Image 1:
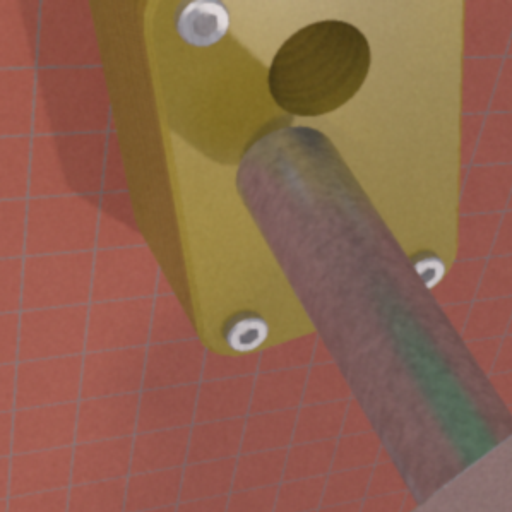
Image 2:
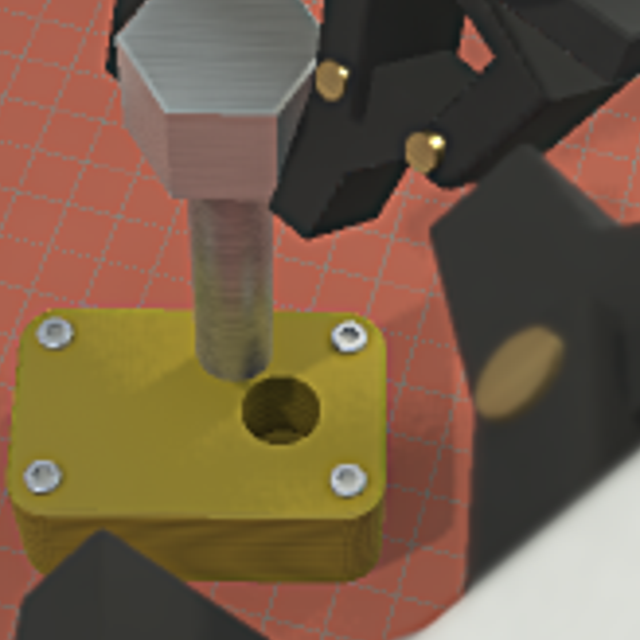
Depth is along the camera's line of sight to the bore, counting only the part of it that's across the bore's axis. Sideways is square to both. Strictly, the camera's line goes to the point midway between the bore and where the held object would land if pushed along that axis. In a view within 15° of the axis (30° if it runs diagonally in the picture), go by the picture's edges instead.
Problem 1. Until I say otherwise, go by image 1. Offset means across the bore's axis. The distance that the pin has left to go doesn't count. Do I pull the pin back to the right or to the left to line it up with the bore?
right

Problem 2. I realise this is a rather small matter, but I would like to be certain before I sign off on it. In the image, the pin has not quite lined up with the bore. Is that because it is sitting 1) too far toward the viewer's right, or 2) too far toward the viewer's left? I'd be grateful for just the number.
2

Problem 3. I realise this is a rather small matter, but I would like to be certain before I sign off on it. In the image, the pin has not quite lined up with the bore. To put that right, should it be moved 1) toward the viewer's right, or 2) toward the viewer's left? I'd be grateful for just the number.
1

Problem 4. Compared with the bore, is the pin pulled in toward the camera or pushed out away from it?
Pushed out

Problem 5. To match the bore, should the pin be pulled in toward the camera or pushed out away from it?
Pulled in

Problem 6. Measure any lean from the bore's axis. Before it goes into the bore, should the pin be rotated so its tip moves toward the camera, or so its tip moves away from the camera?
It should be rotated so its tip moves toward the camera.

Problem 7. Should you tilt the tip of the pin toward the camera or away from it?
toward

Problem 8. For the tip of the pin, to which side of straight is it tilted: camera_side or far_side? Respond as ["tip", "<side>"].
["tip", "far_side"]
